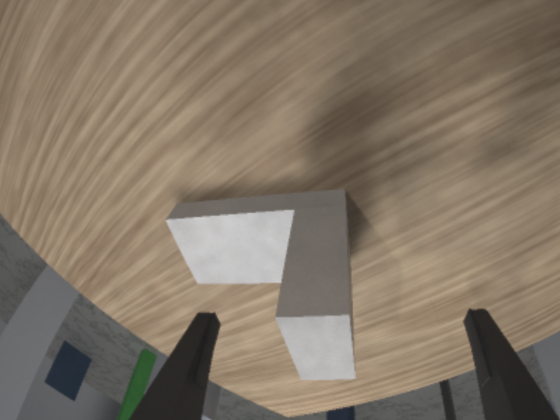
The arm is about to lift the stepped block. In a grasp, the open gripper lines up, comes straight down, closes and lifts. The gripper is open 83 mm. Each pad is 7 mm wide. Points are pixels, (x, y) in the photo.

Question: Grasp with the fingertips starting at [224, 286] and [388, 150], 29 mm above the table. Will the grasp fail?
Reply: Yes.
